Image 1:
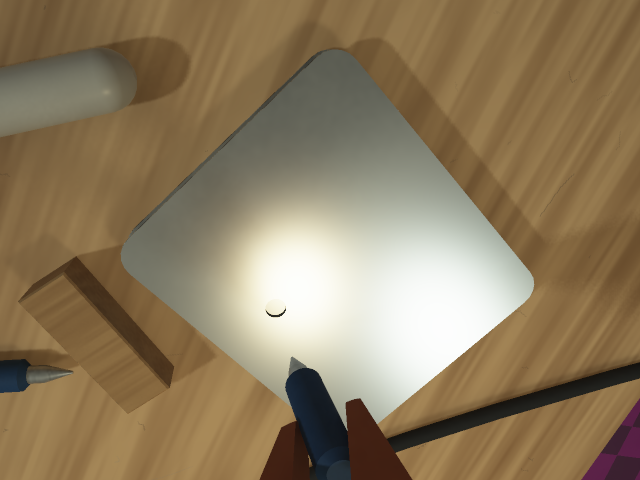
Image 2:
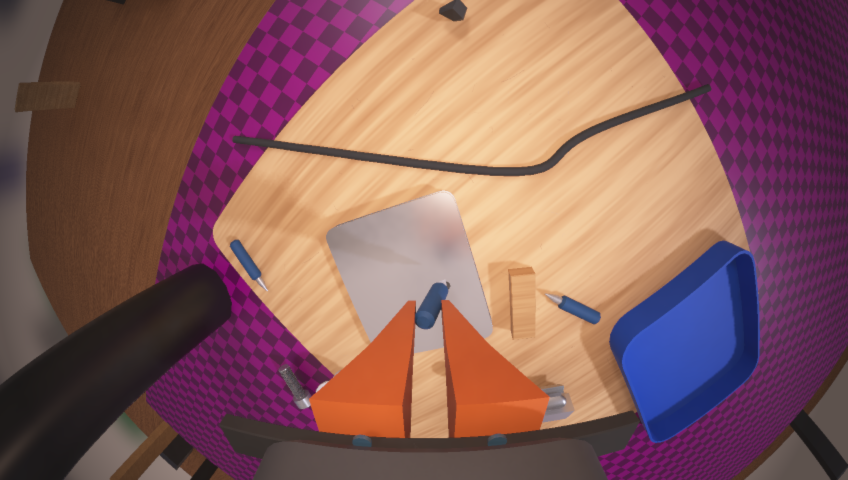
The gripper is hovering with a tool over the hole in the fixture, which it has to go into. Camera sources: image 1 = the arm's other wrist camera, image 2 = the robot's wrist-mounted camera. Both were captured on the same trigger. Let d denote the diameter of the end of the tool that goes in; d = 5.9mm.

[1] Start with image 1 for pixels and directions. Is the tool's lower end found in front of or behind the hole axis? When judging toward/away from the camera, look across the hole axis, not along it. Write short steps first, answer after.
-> Image 1: tip at x=292, y=357, hole at x=275, y=308
Image 2: tip at x=444, y=280, hole at x=445, y=285
Let g be the gap along the axis, d the offset away from image 1's camera, and s the offset to the right in image 1
s ≈ 2.8 mm
In image 1 it looks 15.9 mm out along the axis: 0.46 g + 0.89 d - 0.02 s = 15.9
In image 2 it looks -3.5 mm out along the axis: 0.41 g - 0.9 d - 0.16 s = -3.5
Solving: g = 14.9 mm, d = 10.2 mm
=> behind
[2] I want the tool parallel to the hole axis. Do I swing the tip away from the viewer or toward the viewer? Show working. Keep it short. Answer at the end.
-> Tip at x=292, y=357
50 mm back along its center line: x=337, y=465
If it were straight, that would be at x=312, y=479
The difference has a component of 7.6 px toward the viewer
At about 3.51 px/mm, that's 7.6 / 3.51 = 2.2 mm
Its rear end leans asin(2.2 / 50) = 3° that way, so its tip points away from the viewer
=> toward
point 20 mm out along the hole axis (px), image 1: x=280, y=339
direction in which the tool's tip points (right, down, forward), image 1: [-0.25, -0.27, 0.93]
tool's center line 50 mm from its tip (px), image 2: x=424, y=319
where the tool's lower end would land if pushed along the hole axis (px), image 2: x=446, y=271
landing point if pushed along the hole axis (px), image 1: x=288, y=334
